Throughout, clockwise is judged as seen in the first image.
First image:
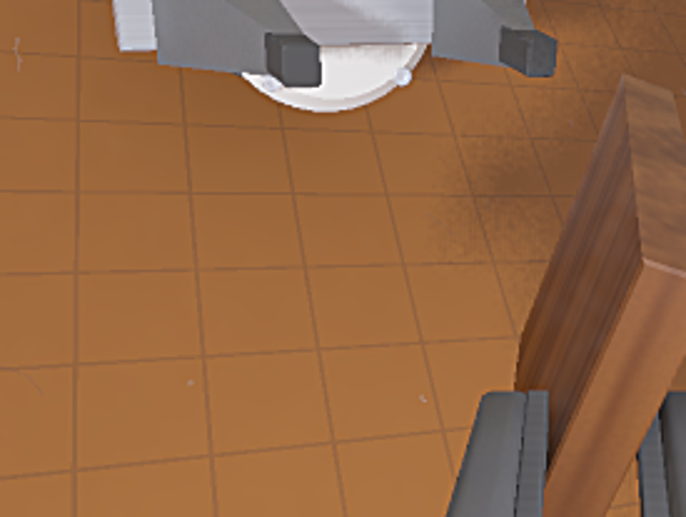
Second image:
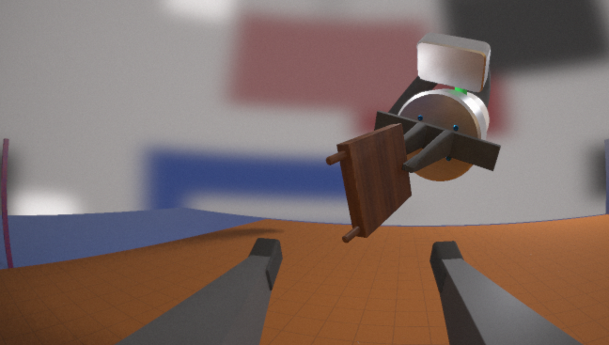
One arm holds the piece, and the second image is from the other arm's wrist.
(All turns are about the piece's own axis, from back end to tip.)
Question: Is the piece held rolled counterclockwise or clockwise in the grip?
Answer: clockwise
